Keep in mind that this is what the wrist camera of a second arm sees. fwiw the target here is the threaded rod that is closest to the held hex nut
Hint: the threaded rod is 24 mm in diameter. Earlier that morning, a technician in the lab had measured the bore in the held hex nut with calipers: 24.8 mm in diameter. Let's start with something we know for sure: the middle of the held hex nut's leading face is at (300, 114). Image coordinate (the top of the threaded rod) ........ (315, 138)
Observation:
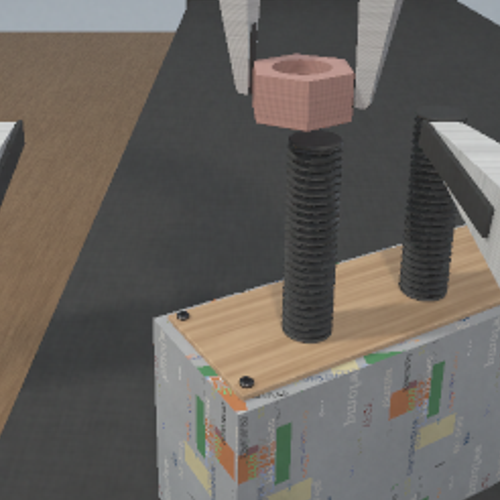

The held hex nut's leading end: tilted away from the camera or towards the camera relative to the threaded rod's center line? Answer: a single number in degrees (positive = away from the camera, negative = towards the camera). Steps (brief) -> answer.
If it were straight, the held hex nut would be seen about 73° from end-on
It's seen about 72° from end-on
Its top leans 73 - 72 = 1° towards the camera, so its leading end points away from the camera
Answer: 1
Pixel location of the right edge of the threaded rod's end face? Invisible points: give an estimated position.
(341, 139)
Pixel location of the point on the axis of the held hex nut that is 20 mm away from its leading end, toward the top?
(302, 67)
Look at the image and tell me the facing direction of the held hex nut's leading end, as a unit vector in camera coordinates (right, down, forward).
[0.03, 0.94, 0.34]
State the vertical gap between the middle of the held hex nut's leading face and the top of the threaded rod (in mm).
10.8 mm
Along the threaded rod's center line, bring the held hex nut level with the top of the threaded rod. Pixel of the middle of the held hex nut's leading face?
(299, 138)
